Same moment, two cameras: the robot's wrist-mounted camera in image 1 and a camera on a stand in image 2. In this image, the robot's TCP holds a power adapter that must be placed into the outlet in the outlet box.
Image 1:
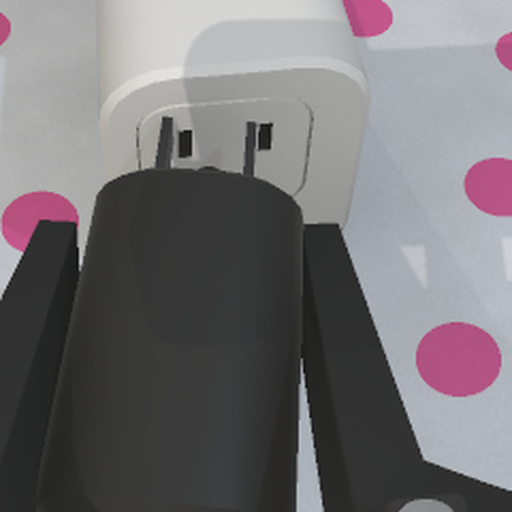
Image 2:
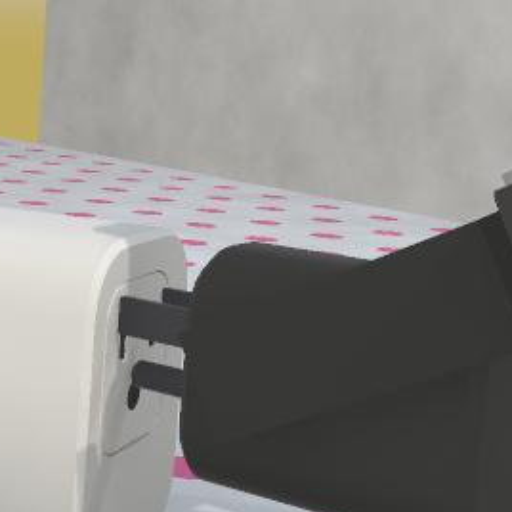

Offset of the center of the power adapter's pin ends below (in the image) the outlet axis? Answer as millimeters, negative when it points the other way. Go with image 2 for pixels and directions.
-3.9
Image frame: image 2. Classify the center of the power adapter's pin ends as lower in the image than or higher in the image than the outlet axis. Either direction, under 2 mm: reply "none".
Higher
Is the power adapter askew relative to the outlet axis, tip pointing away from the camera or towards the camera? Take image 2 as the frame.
Away
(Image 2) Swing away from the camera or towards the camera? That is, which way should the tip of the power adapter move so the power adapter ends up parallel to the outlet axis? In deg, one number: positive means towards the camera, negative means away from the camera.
+11
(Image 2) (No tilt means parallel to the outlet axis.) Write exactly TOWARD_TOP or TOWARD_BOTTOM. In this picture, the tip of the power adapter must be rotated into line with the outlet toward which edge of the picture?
TOWARD_BOTTOM
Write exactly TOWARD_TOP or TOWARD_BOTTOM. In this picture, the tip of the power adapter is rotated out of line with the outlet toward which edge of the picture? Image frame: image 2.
TOWARD_TOP
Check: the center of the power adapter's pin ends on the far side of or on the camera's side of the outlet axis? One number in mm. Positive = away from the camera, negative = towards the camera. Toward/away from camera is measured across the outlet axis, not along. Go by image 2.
-3.6
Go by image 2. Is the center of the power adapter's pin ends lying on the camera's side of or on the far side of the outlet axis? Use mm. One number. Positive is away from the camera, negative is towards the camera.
-3.6
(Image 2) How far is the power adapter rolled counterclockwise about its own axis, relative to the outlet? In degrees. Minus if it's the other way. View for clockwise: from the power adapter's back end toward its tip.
0
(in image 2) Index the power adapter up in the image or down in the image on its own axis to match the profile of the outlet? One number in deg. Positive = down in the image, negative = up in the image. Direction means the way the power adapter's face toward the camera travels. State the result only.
0
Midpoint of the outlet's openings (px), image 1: (224, 160)
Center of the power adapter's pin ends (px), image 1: (209, 151)
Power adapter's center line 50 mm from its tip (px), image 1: (176, 448)
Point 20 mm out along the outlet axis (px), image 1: (241, 262)
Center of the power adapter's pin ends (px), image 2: (139, 339)
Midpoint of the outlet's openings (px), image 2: (136, 361)
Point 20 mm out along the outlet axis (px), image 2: (245, 381)
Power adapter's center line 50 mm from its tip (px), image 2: (416, 400)
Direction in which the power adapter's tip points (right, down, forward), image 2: [-0.78, -0.13, 0.61]
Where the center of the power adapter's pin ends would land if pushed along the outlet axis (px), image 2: (131, 337)
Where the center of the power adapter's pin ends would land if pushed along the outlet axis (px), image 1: (208, 144)
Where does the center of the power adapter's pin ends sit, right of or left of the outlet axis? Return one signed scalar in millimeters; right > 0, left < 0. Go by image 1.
-2.2
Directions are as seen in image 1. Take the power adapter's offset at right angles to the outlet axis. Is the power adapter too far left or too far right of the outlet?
left
